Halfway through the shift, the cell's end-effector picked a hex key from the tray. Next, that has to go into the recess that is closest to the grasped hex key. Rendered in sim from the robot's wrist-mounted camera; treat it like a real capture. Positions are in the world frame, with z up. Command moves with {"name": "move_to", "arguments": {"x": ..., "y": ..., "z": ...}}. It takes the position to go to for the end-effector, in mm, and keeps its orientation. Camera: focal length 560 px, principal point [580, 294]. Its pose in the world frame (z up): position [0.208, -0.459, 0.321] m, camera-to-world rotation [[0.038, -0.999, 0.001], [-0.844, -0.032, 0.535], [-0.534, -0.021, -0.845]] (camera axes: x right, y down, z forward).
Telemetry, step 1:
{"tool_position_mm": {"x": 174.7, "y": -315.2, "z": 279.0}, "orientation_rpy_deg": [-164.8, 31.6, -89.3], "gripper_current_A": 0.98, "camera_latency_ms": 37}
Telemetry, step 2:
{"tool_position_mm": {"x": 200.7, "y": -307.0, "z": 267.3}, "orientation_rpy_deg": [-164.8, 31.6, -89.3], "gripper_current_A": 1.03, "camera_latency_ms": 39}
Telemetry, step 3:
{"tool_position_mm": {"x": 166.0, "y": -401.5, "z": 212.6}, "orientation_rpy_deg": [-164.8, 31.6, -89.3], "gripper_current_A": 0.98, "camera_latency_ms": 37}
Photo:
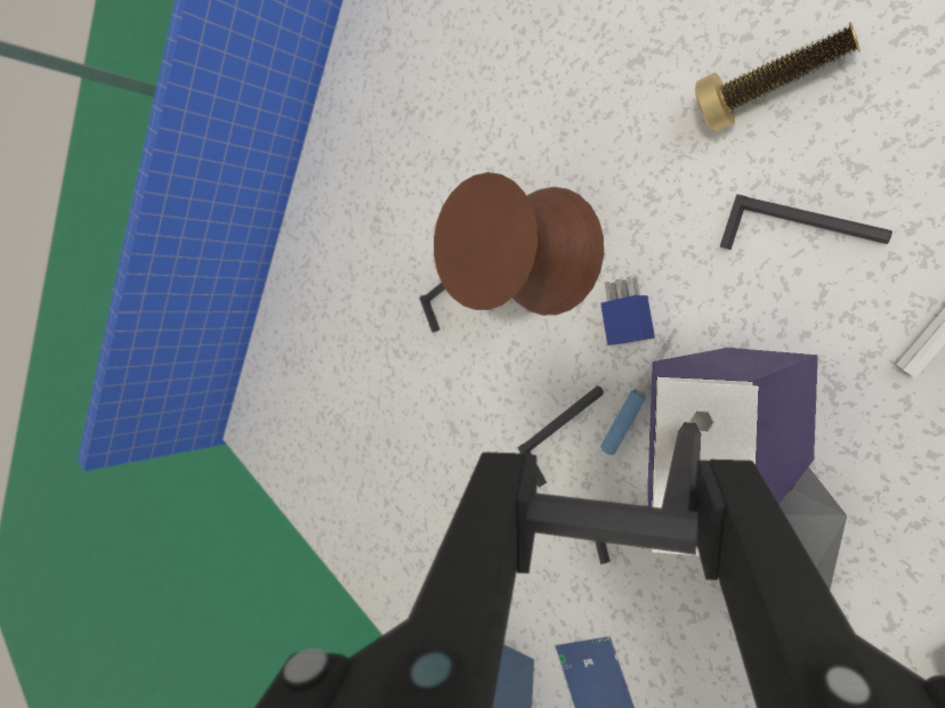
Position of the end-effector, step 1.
{"x": 174.7, "y": -315.2, "z": 279.0}
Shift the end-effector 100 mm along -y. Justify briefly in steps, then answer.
Now at {"x": 166.0, "y": -401.5, "z": 212.6}
Move by {"x": 0.0, "y": -100.0, "z": 0.0}
x: 166.0 + 0.0 = 166.0
y: -401.5 - 100.0 = -501.5
z: 212.6 + 0.0 = 212.6
So: {"name": "move_to", "arguments": {"x": 166.0, "y": -501.5, "z": 212.6}}
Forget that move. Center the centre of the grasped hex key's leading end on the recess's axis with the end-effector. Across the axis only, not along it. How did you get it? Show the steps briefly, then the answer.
Now at {"x": 166.0, "y": -401.5, "z": 212.6}
Move by {"x": 2.7, "y": -3.7, "z": -1.9}
x: 166.0 + 2.7 = 168.7
y: -401.5 - 3.7 = -405.2
z: 212.6 - 1.9 = 210.7
So: {"name": "move_to", "arguments": {"x": 168.7, "y": -405.2, "z": 210.7}}
